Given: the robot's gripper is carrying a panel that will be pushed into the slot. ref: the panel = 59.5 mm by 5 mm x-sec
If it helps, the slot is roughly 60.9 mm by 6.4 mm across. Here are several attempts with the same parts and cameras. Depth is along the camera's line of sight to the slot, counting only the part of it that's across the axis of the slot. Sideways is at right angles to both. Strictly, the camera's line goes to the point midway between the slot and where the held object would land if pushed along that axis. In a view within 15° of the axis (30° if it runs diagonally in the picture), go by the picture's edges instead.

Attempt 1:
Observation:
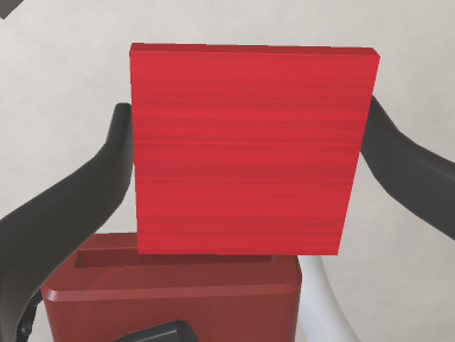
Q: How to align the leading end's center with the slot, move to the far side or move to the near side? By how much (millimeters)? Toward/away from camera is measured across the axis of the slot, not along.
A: far side, 0.9 mm

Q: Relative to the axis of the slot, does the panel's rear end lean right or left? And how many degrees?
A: right, 2°

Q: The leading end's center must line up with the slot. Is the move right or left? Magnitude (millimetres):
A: left, 18.8 mm

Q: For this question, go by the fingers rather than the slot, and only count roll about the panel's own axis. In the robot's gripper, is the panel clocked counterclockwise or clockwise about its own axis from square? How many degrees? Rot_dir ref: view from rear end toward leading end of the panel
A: clockwise, 1°

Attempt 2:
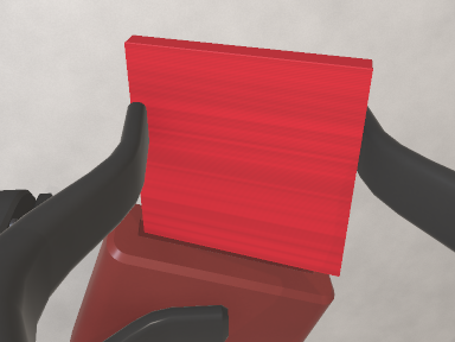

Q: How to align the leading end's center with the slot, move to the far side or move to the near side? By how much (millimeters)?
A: far side, 8.9 mm

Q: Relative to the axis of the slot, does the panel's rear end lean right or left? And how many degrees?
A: left, 18°

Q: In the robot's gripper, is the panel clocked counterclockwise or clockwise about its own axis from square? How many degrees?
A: clockwise, 18°

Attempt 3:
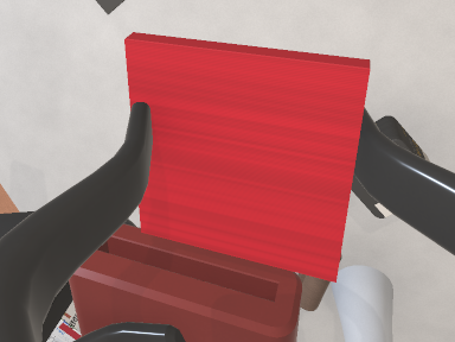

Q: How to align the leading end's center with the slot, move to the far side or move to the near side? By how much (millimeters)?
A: far side, 5.5 mm

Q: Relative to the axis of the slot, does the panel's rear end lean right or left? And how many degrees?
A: right, 1°

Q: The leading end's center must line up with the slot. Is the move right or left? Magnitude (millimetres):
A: left, 16.1 mm

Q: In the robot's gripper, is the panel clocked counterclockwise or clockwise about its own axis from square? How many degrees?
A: clockwise, 20°
